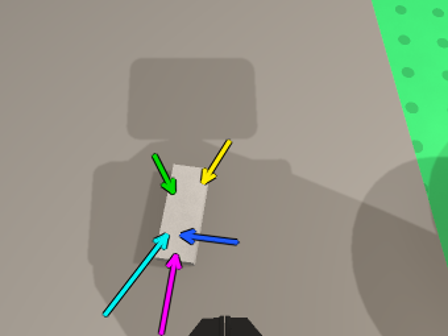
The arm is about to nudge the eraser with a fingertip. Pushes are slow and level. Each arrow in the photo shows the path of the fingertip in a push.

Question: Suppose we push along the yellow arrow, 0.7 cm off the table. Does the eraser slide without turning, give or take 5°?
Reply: Yes.
